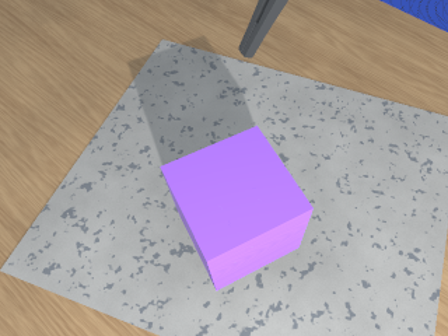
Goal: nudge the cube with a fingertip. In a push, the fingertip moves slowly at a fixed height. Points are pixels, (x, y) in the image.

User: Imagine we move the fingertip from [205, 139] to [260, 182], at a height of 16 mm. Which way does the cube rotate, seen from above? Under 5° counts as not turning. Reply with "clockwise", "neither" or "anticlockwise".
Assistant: clockwise
